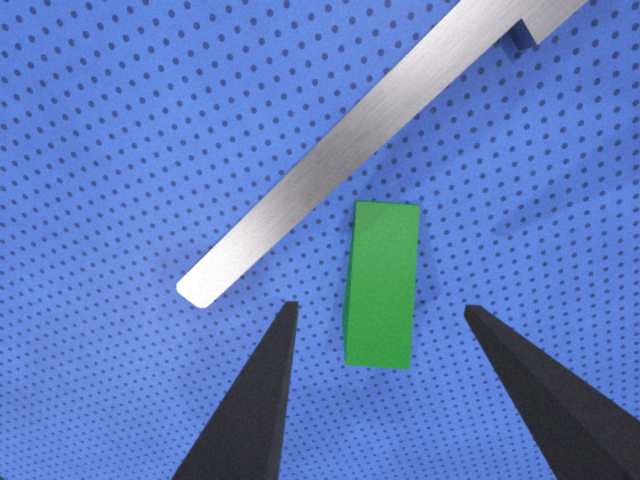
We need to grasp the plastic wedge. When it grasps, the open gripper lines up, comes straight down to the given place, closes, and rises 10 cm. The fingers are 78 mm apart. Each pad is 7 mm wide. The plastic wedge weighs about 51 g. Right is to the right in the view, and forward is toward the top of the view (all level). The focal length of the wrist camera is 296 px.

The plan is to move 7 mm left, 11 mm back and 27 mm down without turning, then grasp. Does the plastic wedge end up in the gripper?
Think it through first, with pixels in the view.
Open fingertips: [291, 294] and [428, 297]
Their height above the table: 12 mm
Way in: clear.
The fingers overlap it by 16 mm from their tips.
Width at the pads: 33 mm
Once gripped, the pads press on it head-on.
Weight: about 51 g
Center of mass: [377, 295], 1 mm horizontally from the middle of where it's gripped
The pads can hold that.
Answer: Yes
